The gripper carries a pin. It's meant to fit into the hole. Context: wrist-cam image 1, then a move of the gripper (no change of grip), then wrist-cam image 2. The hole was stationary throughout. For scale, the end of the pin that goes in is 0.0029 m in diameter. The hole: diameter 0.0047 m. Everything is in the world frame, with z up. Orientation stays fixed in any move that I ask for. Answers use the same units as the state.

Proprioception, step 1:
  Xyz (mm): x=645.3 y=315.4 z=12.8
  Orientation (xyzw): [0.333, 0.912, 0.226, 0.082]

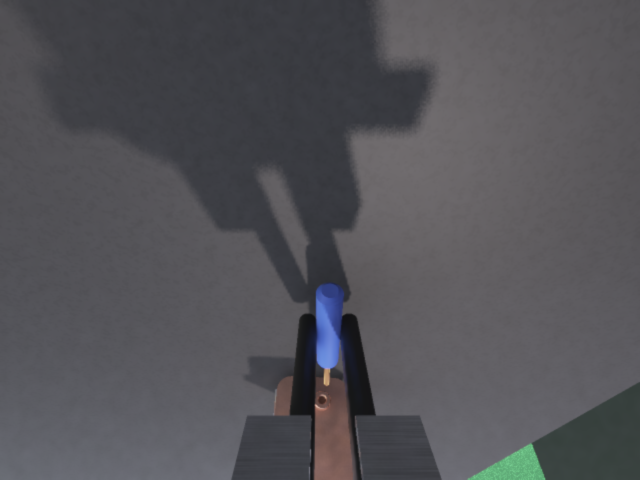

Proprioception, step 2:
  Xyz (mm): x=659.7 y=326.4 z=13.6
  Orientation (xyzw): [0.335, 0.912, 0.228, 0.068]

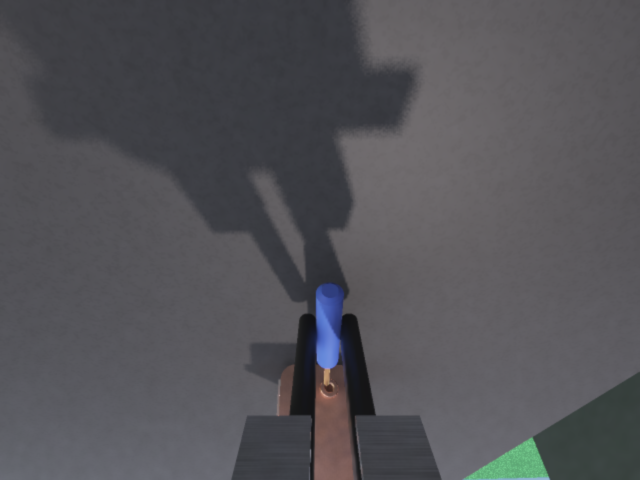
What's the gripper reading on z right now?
13.6 mm
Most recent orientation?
[0.335, 0.912, 0.228, 0.068]
